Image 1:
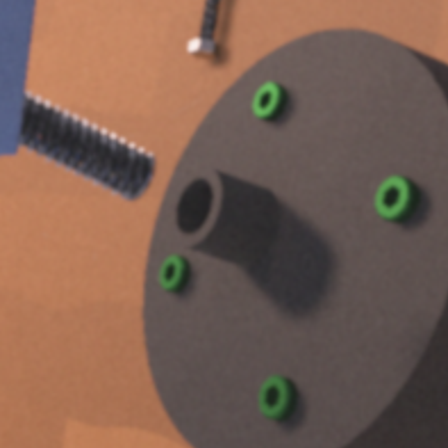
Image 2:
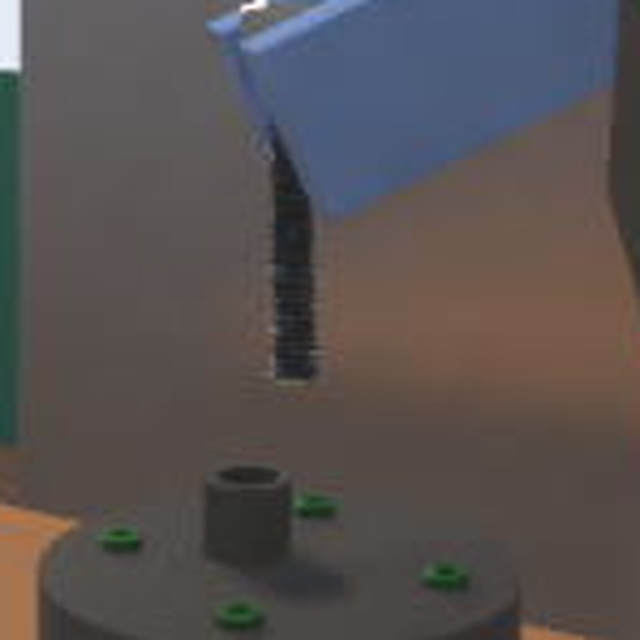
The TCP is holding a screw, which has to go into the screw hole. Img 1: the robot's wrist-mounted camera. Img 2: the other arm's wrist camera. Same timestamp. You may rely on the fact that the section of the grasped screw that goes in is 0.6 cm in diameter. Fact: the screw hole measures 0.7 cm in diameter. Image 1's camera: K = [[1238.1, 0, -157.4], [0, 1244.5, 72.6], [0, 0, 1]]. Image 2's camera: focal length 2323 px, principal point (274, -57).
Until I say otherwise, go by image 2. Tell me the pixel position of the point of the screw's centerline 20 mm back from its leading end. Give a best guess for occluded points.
(292, 194)
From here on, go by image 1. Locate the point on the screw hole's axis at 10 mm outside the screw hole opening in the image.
(123, 180)
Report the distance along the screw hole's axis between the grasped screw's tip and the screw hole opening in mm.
11 mm
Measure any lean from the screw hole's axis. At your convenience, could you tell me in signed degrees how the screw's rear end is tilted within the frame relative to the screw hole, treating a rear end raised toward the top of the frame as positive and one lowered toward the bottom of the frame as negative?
+6.6°
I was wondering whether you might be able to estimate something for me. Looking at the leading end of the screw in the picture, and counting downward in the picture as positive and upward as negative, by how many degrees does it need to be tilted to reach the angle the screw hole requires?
-6.6°
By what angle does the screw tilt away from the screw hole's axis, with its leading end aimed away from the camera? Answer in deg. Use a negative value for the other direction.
-8.8
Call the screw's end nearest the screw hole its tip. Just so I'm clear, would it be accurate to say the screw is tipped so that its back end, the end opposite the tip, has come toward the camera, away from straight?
No
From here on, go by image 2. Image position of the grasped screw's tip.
(295, 381)
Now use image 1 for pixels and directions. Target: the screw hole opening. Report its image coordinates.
(194, 206)
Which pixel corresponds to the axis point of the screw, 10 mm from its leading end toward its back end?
(64, 139)
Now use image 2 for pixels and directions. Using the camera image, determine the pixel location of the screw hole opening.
(247, 475)
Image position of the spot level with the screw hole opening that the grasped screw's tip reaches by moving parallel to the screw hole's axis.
(293, 486)
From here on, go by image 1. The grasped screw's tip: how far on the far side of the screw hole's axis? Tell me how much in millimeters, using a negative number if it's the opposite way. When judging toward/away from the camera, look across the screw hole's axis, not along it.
-6
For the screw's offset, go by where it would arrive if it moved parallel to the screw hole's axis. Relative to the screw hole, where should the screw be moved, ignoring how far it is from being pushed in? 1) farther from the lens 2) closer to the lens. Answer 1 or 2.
1
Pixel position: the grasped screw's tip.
(142, 178)
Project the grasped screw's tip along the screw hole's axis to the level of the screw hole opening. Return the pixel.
(226, 208)
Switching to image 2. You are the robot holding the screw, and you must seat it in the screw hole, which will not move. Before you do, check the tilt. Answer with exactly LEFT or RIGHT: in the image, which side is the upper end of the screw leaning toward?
LEFT
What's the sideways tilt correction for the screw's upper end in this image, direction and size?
Right, 1.7°
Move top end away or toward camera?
toward
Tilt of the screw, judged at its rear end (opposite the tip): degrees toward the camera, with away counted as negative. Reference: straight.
-10.8°
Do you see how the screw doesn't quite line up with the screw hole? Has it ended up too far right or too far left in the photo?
It's ended up too far right.
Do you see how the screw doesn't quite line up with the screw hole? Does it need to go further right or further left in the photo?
It needs to go further left.
